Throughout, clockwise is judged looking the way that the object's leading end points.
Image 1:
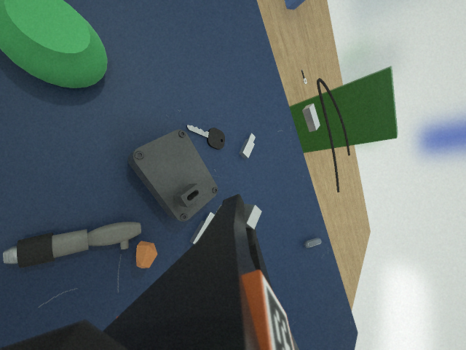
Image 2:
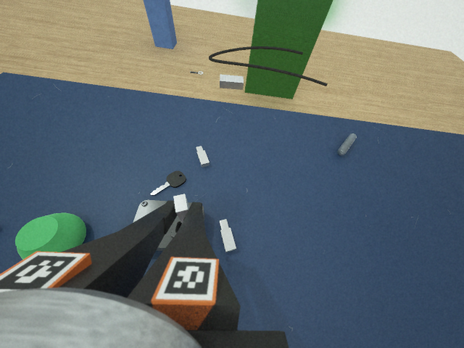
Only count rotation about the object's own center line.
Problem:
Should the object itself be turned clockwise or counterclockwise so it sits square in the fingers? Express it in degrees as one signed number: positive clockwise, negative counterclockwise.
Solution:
+19
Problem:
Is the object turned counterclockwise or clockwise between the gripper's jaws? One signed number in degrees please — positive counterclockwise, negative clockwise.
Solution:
+19
